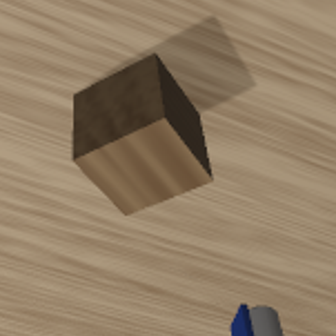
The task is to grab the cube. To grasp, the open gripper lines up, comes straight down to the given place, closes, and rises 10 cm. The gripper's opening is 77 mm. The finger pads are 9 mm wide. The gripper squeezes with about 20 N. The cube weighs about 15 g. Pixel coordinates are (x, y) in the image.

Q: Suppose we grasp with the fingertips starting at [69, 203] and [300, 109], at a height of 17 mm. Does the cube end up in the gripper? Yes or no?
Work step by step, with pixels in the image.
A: Way in: clear.
The fingers overlap it by 12 mm from their tips.
Width at the pads: 29 mm
Once gripped, the pads press on it head-on.
Weight: about 15 g
Center of mass: [140, 135], 13 mm horizontally from the middle of where it's gripped
The pads can hold that.
Answer: Yes
